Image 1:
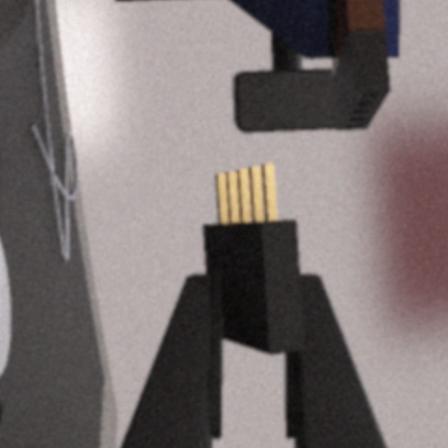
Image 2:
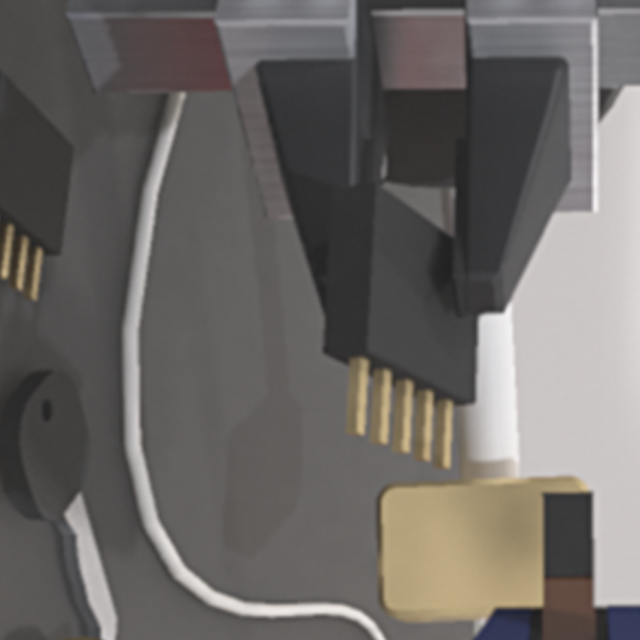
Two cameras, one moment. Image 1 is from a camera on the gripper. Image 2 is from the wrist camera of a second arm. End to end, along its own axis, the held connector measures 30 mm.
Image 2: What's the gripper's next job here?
Tilt the held connector's back end 7° away from the camera, pivoting on its leading end. Roll it 24° counterclockwise, as seen from its back end. Shift the held connector 20.8 mm right. Then push it straight in.
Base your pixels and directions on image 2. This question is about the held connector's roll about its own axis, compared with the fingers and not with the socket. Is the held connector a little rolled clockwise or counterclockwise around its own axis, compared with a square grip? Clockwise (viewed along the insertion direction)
clockwise
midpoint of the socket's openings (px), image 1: (360, 112)
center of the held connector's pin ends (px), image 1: (242, 169)
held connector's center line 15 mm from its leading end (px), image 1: (247, 257)
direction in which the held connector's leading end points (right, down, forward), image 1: [-0.07, -1.00, 0.04]
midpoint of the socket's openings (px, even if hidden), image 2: (569, 524)
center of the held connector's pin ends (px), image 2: (400, 451)
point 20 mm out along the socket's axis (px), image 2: (567, 375)
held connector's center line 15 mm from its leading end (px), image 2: (406, 335)
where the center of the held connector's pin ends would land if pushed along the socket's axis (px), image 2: (398, 522)
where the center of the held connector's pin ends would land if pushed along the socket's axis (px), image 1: (240, 117)
